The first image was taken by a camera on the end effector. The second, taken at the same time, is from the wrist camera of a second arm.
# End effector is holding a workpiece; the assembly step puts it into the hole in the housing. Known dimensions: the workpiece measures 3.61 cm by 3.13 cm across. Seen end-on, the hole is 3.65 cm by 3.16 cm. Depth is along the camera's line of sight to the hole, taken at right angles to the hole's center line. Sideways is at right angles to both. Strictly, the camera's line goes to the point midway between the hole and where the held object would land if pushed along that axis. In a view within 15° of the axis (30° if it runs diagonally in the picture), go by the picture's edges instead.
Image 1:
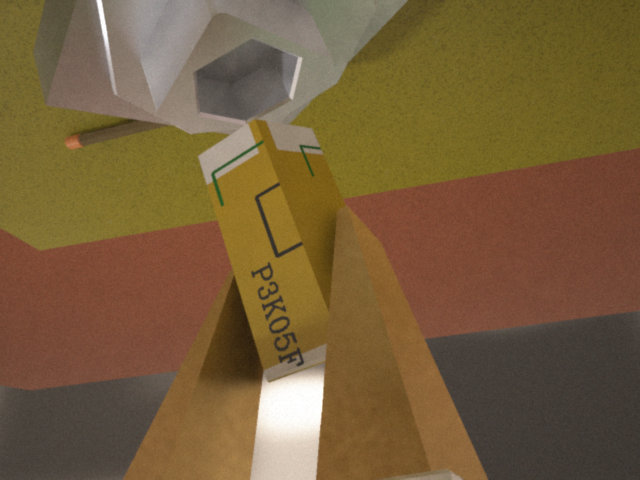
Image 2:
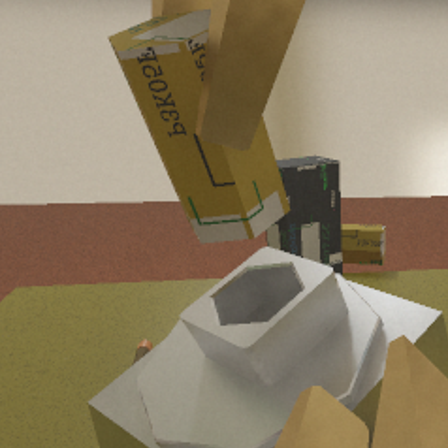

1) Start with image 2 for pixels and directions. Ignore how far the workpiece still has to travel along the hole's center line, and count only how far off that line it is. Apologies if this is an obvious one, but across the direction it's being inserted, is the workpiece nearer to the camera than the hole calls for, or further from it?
further
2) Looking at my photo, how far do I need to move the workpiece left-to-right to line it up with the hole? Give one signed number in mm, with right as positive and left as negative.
-6 mm
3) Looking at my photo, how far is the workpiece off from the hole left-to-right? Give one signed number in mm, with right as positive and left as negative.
+6 mm
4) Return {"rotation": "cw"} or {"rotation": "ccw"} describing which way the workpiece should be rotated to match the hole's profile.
{"rotation": "cw"}
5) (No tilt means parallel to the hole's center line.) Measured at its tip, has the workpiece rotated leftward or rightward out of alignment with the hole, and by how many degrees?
Leftward, 5°
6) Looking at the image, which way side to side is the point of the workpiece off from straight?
Left
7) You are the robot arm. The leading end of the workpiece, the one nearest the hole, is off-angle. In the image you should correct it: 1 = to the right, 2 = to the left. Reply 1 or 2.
1
